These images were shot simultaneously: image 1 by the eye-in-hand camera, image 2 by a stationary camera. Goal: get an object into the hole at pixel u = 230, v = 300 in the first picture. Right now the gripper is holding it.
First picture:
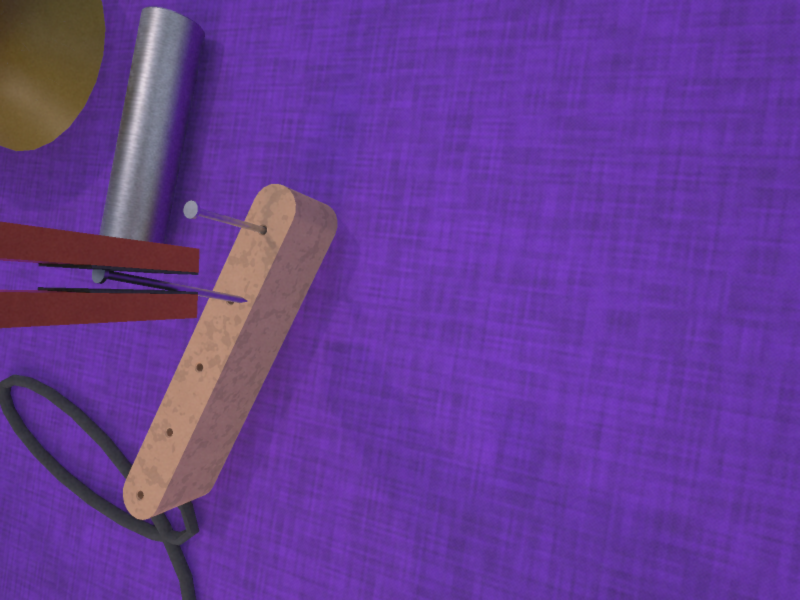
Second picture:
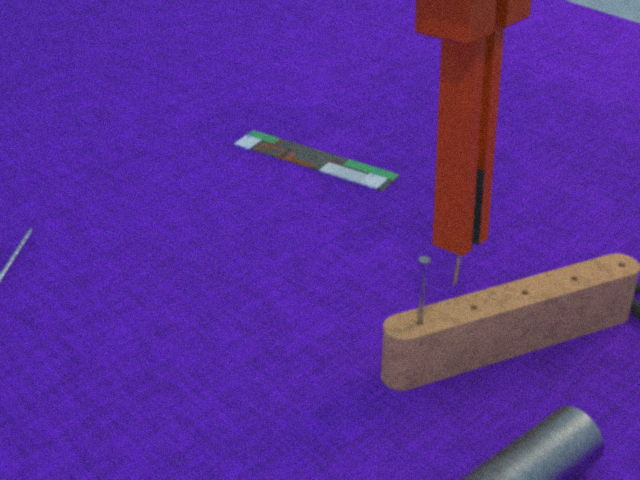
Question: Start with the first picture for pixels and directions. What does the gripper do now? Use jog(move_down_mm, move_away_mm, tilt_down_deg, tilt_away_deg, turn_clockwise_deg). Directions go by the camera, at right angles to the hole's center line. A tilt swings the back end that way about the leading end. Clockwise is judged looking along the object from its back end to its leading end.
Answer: jog(0.1, 11.0, 5, -7, 0)
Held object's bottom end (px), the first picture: (247, 301)
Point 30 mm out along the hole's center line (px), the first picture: (159, 294)
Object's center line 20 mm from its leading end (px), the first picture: (196, 291)
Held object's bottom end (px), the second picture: (453, 286)
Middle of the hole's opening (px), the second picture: (473, 307)
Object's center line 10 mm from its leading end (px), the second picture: (456, 269)
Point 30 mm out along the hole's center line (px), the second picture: (480, 249)
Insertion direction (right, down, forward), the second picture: [0.00, 0.82, 0.57]
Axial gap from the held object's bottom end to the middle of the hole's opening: 5.4 mm
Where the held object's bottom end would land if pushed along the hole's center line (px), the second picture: (452, 296)
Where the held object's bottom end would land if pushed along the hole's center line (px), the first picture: (258, 301)

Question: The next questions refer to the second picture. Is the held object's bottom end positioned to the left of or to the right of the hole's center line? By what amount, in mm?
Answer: Left, 9.4 mm

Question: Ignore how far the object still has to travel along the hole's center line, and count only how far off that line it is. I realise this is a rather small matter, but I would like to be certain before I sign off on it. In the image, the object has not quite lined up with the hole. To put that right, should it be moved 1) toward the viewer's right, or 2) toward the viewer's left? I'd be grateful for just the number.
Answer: 1
